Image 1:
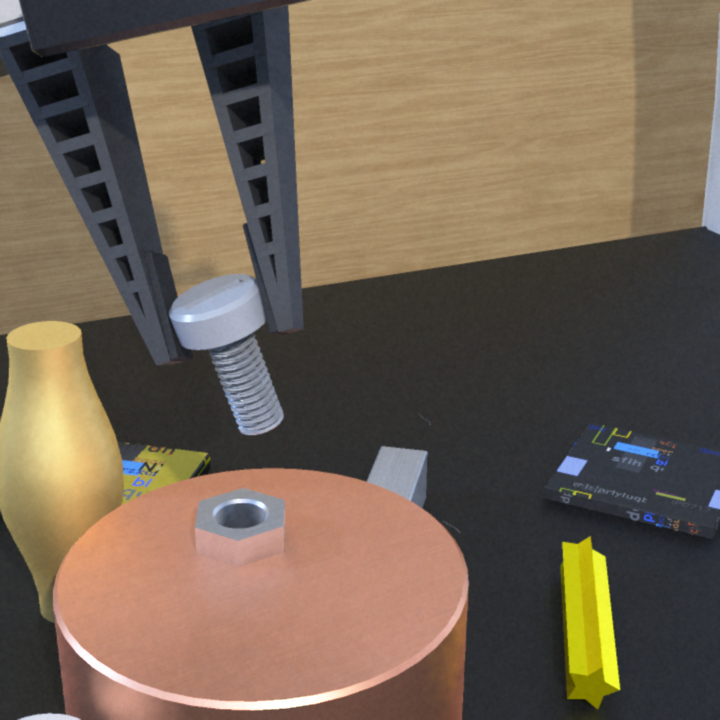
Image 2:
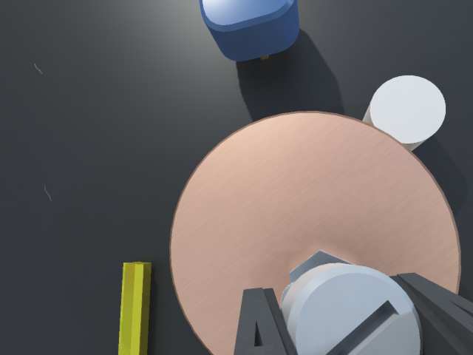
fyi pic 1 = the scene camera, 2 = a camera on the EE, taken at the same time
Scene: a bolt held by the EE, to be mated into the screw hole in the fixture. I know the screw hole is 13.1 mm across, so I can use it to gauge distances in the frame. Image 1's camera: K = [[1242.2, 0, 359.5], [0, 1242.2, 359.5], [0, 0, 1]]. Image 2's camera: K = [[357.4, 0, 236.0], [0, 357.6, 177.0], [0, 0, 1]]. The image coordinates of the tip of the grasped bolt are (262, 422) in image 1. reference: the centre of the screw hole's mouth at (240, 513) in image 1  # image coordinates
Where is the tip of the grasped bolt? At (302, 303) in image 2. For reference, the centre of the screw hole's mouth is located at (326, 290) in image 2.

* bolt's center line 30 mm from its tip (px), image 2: (344, 329)

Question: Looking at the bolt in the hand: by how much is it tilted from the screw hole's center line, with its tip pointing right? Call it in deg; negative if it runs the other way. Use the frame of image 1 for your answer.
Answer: 17

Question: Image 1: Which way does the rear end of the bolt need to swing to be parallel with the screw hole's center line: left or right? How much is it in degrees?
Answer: right, 17 degrees
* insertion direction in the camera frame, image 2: [0.22, 0.12, 0.97]
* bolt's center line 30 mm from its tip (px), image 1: (221, 317)
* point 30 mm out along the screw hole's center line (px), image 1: (236, 410)
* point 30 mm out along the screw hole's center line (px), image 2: (328, 312)
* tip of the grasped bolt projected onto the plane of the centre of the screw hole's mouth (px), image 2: (305, 285)
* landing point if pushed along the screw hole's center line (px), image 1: (265, 517)

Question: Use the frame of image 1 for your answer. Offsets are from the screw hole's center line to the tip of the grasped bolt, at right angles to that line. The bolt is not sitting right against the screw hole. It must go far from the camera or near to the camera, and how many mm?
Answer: Far from the camera, by 3 mm.
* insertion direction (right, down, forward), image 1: [0.00, 0.91, 0.42]

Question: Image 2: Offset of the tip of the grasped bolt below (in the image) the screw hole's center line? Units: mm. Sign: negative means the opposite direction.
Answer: -1

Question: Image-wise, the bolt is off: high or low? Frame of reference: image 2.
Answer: High
